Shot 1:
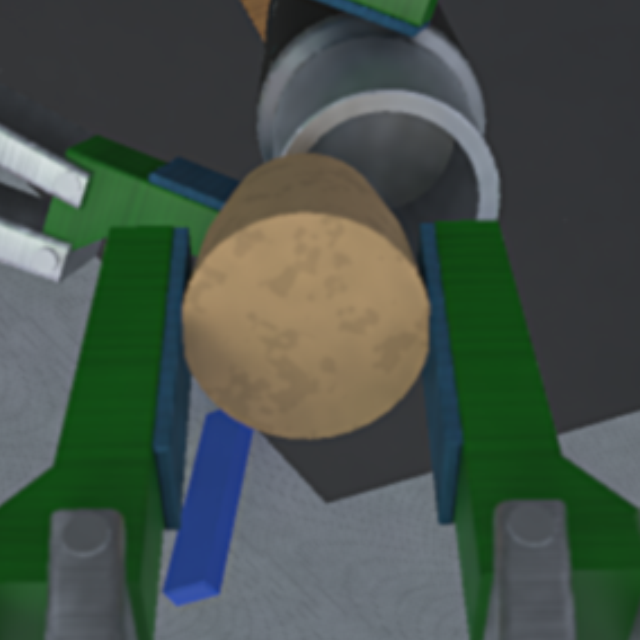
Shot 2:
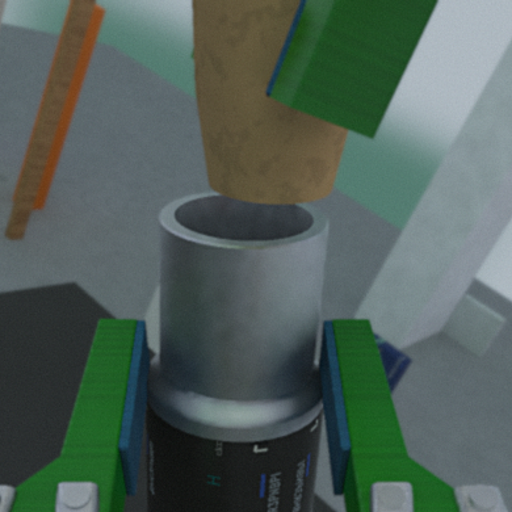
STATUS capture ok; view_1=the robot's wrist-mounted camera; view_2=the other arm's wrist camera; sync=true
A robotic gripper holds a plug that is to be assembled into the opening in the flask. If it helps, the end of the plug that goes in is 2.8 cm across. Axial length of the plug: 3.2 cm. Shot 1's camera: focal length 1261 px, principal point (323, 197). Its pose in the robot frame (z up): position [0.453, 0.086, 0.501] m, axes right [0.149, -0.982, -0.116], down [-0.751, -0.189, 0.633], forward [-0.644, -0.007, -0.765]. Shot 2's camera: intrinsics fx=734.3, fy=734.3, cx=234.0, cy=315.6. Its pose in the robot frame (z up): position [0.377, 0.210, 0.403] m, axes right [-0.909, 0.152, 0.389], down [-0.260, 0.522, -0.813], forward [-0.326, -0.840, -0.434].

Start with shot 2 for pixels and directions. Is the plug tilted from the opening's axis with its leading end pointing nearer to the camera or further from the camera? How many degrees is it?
0°

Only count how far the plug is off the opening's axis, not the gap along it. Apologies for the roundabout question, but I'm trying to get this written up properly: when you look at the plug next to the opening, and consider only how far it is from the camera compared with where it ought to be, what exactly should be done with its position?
Move it farther from the camera

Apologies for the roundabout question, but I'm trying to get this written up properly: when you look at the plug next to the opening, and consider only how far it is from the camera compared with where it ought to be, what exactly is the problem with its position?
It's too close to the camera
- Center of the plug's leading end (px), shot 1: (304, 228)
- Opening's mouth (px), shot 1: (385, 201)
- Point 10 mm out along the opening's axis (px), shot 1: (390, 226)
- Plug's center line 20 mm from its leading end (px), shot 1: (305, 286)
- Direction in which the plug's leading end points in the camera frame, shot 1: [-0.02, -0.35, 0.94]
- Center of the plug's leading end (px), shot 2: (270, 184)
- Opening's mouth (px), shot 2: (243, 215)
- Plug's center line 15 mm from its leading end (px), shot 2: (275, 100)
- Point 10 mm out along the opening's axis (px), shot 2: (246, 167)
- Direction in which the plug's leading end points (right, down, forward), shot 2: [-0.04, 0.89, 0.45]
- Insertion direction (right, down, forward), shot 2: [-0.04, 0.89, 0.45]
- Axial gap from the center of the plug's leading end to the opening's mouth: 10 mm
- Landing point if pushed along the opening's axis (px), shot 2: (266, 236)
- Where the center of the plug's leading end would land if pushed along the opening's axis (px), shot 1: (304, 203)

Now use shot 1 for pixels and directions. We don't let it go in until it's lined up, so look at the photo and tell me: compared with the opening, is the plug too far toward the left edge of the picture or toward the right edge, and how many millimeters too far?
Toward the left edge, 12 mm
